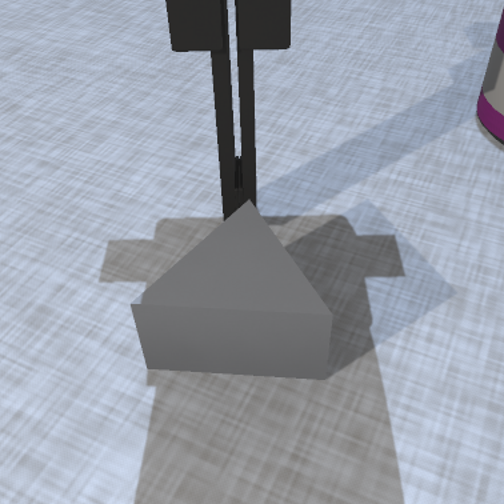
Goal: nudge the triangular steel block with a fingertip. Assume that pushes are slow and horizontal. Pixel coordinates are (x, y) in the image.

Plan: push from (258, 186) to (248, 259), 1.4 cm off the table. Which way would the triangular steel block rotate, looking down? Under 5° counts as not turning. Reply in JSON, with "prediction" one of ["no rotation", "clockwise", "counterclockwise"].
{"prediction": "no rotation"}

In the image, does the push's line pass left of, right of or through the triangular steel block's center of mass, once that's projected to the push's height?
Through it

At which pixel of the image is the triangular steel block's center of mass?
(239, 302)

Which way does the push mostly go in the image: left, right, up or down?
down
